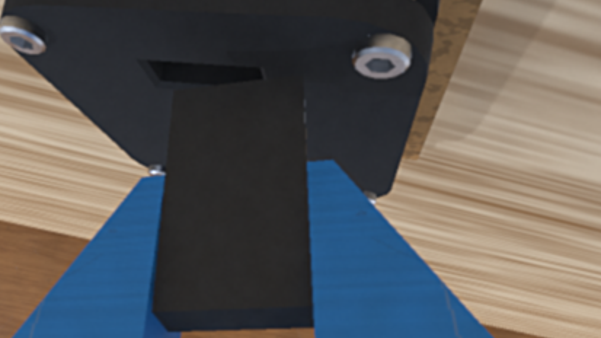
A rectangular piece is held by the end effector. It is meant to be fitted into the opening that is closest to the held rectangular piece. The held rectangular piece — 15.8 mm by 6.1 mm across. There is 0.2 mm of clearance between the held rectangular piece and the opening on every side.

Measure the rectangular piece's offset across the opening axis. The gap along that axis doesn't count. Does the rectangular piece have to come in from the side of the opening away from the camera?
No
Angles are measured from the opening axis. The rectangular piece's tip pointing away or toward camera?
away
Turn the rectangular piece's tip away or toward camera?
toward
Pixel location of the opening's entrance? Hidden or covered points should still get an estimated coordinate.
[205, 78]
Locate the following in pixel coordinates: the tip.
[240, 100]
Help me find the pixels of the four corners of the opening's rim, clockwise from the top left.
[143, 62], [258, 70], [265, 94], [158, 85]
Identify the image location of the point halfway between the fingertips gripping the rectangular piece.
[240, 189]
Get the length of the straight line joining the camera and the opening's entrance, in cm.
7.7 cm
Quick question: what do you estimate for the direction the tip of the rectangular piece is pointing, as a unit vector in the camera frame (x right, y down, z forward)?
[0.04, -0.90, 0.43]
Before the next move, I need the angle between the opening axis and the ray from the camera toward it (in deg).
64.6
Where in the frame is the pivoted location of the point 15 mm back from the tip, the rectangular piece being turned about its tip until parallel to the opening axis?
[217, 216]
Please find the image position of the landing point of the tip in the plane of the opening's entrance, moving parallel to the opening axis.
[248, 62]
